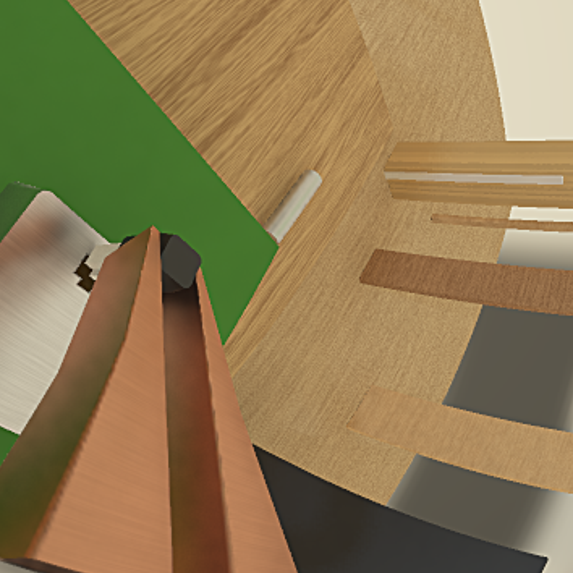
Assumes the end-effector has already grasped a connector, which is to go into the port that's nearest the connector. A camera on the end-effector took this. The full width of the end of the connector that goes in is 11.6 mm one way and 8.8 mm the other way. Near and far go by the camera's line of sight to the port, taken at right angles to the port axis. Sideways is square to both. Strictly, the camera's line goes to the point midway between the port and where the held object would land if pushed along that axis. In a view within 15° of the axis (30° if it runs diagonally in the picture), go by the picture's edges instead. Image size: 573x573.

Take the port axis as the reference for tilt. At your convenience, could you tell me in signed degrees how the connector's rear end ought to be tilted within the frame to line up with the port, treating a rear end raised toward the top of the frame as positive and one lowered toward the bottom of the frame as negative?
-14°

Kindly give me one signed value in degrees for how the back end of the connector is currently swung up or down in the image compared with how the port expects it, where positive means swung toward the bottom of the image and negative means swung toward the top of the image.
-14°

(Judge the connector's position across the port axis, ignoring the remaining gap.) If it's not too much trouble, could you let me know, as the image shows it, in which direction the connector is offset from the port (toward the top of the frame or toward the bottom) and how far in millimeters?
Toward the top of the frame, 3.6 mm

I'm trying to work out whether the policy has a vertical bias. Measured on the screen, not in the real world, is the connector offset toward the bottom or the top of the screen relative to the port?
Top

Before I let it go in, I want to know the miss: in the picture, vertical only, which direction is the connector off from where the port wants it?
Up
